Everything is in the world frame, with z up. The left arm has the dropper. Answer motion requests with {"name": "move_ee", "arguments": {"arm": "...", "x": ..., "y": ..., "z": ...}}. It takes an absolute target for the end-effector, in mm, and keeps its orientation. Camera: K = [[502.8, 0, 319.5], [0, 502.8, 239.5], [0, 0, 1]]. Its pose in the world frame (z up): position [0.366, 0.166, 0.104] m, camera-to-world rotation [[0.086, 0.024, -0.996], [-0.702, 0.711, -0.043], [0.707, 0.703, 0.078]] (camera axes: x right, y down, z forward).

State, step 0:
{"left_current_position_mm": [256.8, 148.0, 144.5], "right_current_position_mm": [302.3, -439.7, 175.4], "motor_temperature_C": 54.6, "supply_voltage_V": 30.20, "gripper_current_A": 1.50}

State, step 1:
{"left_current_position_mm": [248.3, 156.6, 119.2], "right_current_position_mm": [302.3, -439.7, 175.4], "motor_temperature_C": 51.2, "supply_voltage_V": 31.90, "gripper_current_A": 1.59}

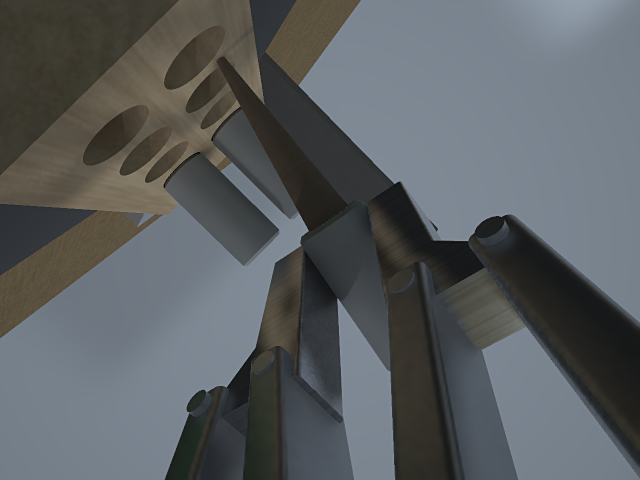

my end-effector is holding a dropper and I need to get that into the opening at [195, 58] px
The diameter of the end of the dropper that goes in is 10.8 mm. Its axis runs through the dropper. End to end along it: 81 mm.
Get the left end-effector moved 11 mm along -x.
{"name": "move_ee", "arguments": {"arm": "left", "x": 237.3, "y": 156.6, "z": 119.2}}

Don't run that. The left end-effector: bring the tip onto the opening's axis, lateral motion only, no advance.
{"name": "move_ee", "arguments": {"arm": "left", "x": 258.8, "y": 161.8, "z": 119.2}}
